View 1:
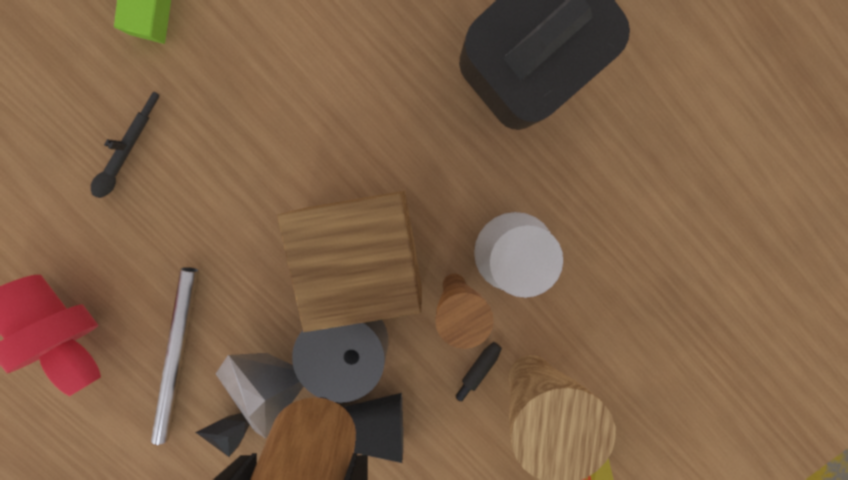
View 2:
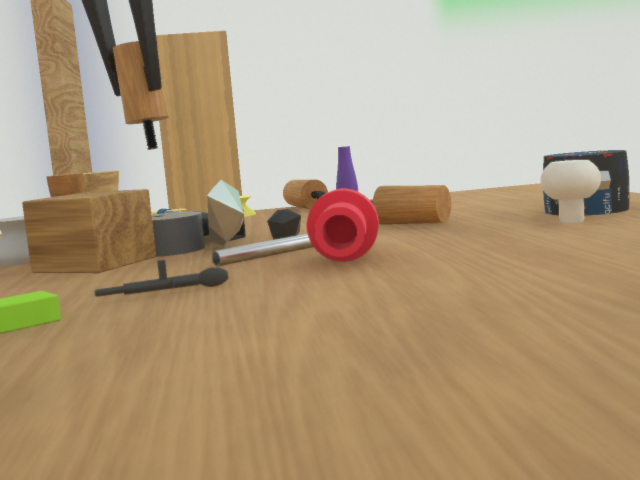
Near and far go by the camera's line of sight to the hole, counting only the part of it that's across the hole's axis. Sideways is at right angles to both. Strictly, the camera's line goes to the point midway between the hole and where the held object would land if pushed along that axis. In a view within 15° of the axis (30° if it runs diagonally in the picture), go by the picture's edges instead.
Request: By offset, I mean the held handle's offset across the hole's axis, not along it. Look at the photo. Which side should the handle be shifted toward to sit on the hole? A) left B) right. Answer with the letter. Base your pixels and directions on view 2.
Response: A
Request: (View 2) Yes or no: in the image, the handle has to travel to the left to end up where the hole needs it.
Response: Yes
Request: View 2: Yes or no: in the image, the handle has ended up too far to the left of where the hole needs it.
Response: No
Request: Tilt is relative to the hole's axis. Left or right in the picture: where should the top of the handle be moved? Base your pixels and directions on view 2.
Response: Right
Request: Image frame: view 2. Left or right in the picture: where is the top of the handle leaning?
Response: Left
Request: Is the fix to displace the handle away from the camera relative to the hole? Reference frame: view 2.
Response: Yes
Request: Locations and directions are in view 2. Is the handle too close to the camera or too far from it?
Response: Too close
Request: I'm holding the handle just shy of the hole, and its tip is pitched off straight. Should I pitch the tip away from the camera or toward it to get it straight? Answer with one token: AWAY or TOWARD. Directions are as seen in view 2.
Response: AWAY
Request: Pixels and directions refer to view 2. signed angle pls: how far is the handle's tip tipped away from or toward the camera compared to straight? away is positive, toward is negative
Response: -4°
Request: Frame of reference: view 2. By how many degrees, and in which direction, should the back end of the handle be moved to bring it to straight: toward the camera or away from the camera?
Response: 4°, toward the camera
